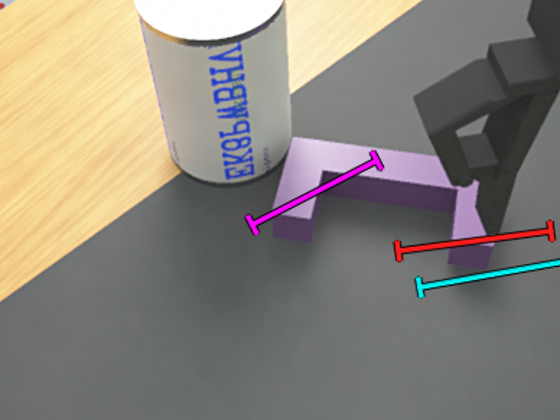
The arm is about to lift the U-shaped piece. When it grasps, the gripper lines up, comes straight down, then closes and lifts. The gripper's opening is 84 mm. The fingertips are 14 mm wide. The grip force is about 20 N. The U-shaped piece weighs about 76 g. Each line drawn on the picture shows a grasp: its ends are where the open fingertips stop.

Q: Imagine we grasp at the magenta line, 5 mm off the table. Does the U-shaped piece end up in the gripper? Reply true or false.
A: false
